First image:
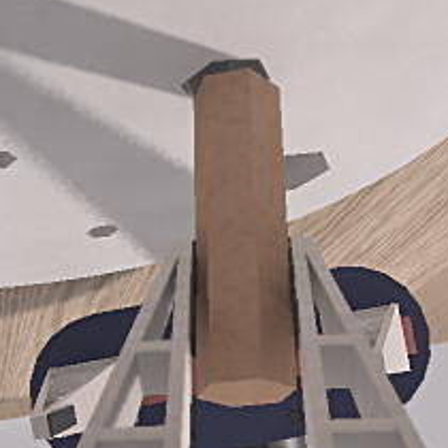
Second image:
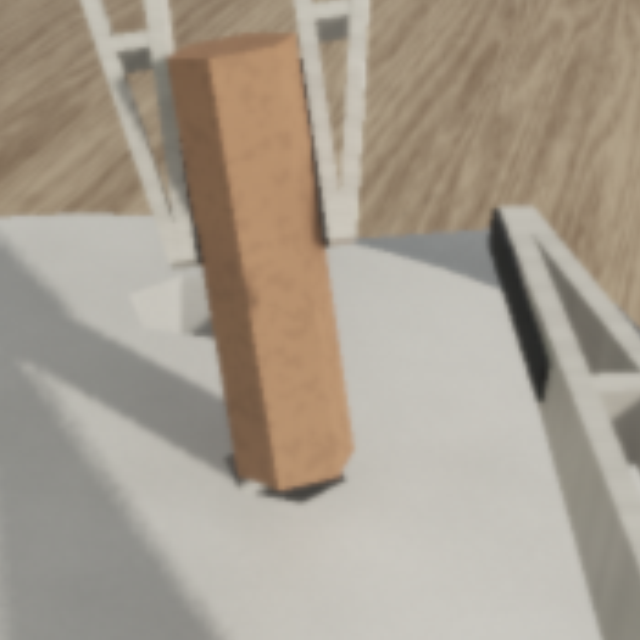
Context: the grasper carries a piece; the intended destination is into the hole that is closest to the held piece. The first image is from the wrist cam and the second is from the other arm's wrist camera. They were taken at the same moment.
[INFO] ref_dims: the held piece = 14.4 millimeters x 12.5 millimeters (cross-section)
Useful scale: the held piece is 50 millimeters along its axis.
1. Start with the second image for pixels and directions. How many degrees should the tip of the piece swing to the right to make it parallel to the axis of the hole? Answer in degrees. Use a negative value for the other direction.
-11.5

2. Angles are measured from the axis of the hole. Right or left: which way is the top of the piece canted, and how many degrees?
Left, 11.5 degrees

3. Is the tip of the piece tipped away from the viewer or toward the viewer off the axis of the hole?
Toward

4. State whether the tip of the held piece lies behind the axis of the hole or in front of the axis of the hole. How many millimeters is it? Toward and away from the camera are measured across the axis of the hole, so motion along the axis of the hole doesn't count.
1.3 mm in front

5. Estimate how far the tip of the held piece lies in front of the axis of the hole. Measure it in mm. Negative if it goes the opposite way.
+1.3
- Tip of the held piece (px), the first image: [236, 94]
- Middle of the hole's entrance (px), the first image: [225, 82]
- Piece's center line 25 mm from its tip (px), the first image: [240, 233]
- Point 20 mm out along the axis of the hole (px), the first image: [254, 195]
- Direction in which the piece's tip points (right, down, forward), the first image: [-0.04, -0.93, 0.38]
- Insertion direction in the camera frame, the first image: [-0.23, -0.94, 0.25]
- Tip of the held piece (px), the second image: [296, 462]
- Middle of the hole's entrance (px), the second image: [284, 468]
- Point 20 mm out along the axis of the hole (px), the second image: [293, 320]
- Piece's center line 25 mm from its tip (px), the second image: [265, 264]
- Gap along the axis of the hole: 1.8 mm
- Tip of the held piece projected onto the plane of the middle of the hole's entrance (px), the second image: [295, 475]
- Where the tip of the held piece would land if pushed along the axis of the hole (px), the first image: [233, 84]
